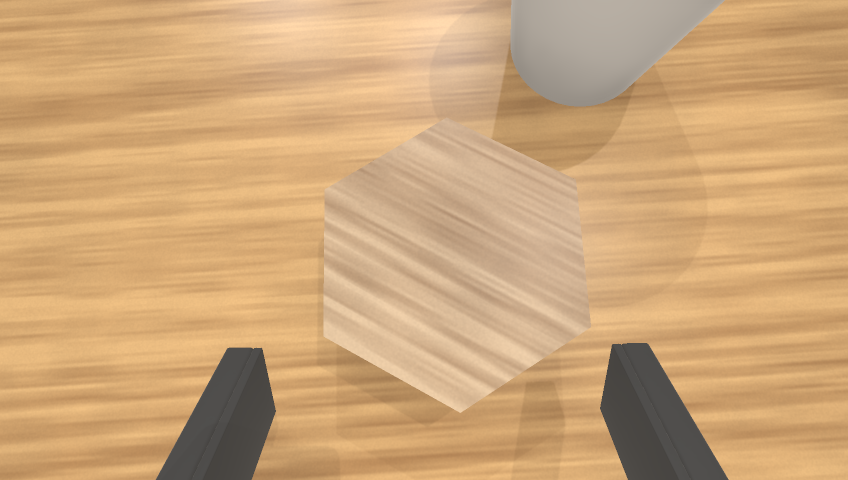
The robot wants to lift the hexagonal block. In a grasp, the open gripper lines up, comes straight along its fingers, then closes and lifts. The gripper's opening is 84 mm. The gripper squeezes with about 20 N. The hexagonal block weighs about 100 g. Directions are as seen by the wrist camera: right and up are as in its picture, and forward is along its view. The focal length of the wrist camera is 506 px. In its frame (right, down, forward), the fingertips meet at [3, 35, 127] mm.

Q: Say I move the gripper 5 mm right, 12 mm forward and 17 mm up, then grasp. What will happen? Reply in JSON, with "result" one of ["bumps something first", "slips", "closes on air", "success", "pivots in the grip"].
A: {"result": "success"}
